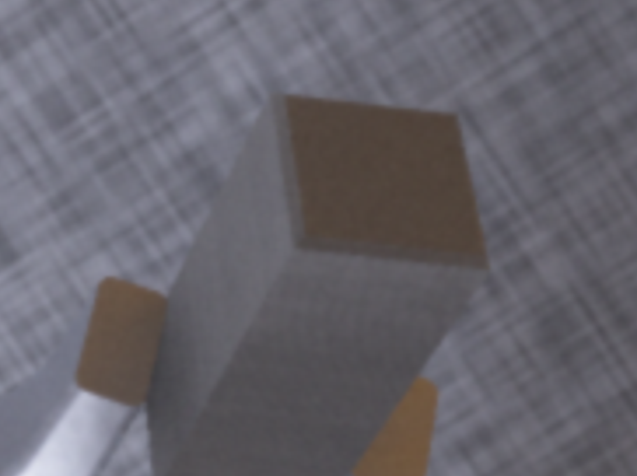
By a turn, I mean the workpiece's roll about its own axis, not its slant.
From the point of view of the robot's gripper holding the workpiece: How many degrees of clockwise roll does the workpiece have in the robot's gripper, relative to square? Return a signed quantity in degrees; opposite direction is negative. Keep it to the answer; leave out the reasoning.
15
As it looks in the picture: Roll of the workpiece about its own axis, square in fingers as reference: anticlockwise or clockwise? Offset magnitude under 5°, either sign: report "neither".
Anticlockwise
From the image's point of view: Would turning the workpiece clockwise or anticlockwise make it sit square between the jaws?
Clockwise
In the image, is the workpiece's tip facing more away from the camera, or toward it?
Toward
